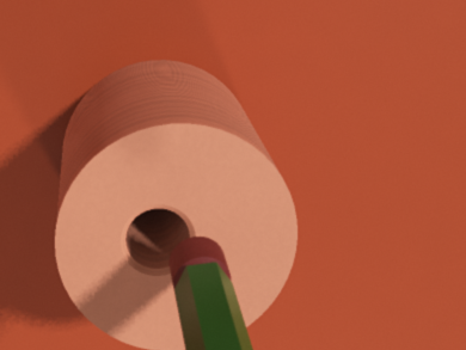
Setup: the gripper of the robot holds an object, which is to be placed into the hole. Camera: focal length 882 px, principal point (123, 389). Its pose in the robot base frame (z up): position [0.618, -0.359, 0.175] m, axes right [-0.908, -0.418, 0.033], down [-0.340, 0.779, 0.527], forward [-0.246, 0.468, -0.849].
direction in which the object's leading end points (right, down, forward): [-0.05, -0.57, 0.82]

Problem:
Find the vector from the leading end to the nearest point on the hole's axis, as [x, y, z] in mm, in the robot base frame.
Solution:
[4.6, 2.5, 0.0]
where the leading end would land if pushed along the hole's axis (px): (191, 238)

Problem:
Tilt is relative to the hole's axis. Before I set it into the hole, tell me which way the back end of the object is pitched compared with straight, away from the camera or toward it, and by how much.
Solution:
Away from the camera by 3.3°

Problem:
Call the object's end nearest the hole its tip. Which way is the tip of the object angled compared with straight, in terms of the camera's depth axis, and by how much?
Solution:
Toward the camera, 3.3°
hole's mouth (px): (158, 241)
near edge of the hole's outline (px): (151, 211)

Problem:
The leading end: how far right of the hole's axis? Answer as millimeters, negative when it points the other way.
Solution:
5
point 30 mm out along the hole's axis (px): (173, 330)
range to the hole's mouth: 14.2 cm

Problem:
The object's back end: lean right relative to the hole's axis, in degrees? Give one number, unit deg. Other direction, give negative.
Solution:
0.0

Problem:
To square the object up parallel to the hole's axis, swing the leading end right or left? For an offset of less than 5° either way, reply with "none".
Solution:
none
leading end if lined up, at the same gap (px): (161, 261)
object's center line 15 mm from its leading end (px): (208, 308)

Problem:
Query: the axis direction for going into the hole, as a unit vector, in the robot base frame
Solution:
[0.00, 0.00, -1.00]

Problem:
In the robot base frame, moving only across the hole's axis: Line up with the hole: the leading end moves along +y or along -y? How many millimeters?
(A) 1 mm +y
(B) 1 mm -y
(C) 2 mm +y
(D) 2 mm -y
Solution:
C
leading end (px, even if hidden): (196, 258)
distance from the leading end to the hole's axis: 5 mm
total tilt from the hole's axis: 3.3°
